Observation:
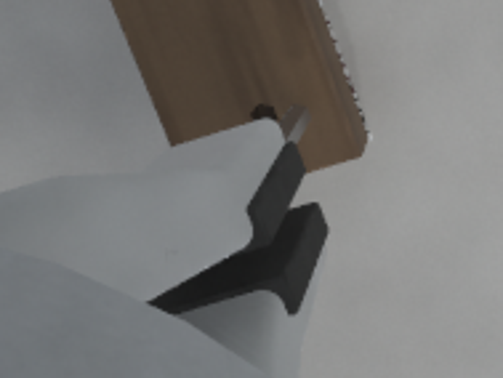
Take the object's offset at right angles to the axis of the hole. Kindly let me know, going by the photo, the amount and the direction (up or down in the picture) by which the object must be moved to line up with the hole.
Down, 2.2 mm
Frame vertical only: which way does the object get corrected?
Toward the bottom
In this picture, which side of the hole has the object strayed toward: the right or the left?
It has strayed toward the right.
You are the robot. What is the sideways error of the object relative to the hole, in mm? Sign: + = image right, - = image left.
+8.1 mm
